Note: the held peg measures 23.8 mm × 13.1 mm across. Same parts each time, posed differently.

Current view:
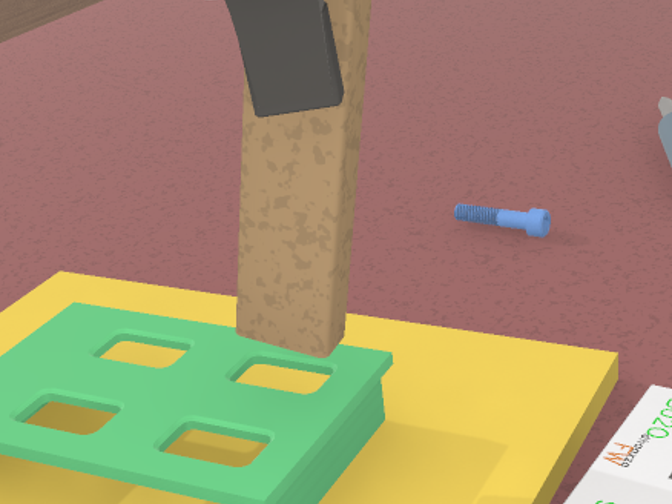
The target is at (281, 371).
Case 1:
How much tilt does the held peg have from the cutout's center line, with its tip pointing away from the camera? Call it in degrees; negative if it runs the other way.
+4
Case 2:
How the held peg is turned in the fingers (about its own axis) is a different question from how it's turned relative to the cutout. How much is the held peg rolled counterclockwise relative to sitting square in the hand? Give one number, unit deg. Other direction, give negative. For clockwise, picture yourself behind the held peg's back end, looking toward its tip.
-17
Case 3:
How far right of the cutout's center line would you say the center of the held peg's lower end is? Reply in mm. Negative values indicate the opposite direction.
+3.5
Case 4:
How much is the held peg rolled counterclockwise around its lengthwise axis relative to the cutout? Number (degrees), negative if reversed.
+5
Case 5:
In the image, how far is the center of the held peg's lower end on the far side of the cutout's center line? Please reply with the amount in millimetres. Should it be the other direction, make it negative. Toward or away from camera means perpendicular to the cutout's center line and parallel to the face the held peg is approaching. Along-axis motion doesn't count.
-7.2
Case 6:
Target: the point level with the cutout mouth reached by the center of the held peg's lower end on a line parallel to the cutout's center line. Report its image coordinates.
(297, 384)
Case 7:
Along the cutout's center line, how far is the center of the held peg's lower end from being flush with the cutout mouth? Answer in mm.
14.1 mm

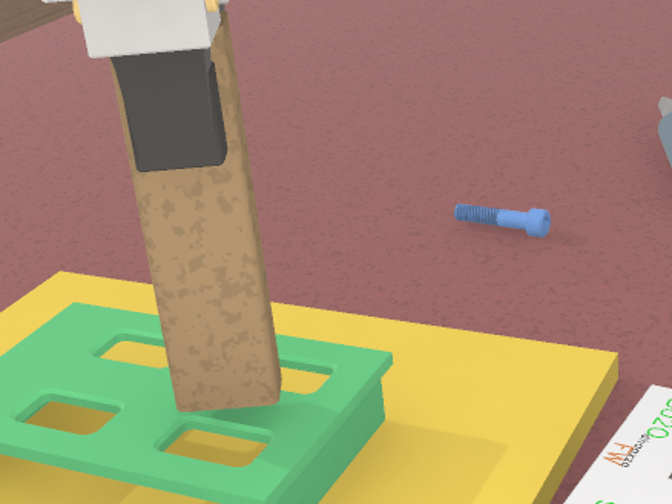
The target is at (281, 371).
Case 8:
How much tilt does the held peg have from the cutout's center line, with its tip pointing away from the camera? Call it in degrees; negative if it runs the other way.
0
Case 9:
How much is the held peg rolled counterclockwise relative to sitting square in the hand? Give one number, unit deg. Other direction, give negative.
0
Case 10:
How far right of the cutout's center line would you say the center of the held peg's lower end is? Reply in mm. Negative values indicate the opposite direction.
-12.8
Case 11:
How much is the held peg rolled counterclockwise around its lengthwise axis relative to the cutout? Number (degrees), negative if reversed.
+25
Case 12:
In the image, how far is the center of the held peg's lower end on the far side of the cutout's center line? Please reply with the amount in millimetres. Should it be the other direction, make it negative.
-14.7
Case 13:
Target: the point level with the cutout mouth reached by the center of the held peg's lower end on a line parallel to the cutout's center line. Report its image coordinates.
(233, 411)
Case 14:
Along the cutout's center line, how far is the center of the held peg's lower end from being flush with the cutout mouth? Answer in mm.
5.0 mm
